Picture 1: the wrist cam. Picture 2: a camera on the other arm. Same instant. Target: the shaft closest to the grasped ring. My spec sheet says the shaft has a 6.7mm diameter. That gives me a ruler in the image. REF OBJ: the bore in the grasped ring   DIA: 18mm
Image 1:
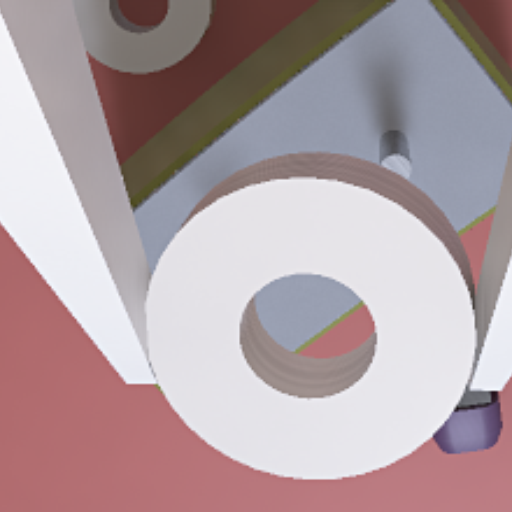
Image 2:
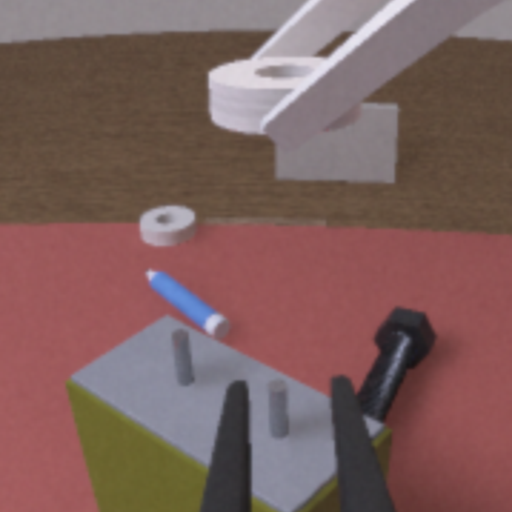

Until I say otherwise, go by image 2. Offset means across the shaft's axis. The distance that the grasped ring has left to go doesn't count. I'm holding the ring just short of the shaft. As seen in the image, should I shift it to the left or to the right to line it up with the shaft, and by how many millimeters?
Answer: To the left, 4.5 mm
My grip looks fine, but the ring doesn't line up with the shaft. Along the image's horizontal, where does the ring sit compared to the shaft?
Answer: To the right of it.
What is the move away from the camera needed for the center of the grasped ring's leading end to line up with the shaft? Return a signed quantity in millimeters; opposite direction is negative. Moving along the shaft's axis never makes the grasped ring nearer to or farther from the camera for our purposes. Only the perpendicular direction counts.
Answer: -13.7
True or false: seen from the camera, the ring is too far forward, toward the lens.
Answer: False
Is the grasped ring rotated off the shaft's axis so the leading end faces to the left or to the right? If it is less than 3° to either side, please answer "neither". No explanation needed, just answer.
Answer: neither
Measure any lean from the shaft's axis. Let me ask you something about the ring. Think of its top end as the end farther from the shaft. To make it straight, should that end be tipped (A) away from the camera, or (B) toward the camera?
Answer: B
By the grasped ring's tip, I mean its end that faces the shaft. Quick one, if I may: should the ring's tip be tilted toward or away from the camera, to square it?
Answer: Away
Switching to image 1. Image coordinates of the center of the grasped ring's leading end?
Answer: (318, 300)
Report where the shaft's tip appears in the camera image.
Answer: (395, 169)
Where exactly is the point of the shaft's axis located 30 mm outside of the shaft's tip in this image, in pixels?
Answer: (398, 213)
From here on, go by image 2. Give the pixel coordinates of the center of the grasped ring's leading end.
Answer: (286, 113)
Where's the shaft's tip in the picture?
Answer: (277, 385)
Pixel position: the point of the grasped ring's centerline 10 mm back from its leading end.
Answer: (285, 80)
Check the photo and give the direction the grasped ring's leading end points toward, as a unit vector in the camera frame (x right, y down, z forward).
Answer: [0.02, 0.83, 0.56]
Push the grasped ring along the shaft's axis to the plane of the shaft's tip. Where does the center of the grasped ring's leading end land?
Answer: (290, 360)
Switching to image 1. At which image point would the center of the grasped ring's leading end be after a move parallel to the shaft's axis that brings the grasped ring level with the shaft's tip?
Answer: (335, 138)
